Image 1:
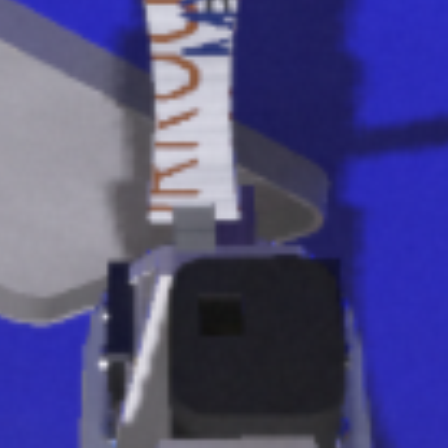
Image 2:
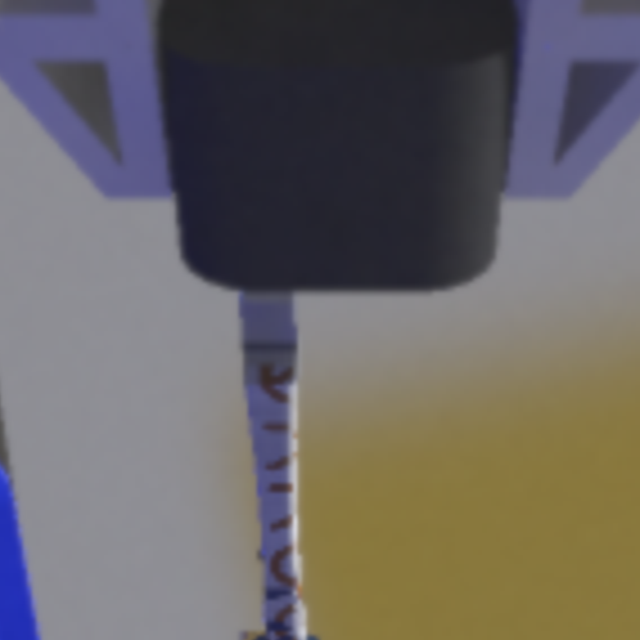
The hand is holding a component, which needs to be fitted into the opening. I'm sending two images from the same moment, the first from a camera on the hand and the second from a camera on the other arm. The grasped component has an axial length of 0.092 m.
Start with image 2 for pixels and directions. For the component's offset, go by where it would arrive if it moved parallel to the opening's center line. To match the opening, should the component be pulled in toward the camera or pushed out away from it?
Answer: Pulled in

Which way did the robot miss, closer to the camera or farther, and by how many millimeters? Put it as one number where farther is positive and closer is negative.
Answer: +3.0 mm

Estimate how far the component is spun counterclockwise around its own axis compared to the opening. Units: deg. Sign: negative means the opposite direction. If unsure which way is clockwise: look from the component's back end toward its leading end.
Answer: 0
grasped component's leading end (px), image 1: (194, 236)
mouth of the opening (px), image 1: (220, 315)
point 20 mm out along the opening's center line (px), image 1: (222, 219)
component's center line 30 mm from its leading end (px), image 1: (191, 60)
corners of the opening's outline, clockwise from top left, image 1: (199, 296), (241, 296), (243, 334), (199, 334)
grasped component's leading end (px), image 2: (268, 285)
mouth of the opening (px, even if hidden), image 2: (305, 174)
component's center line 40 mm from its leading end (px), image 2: (283, 609)
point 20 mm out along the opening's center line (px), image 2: (309, 387)
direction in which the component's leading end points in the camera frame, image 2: [0.00, -0.67, -0.74]
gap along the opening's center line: 11.9 mm
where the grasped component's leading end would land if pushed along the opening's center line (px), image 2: (262, 151)
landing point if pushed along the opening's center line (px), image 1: (194, 291)
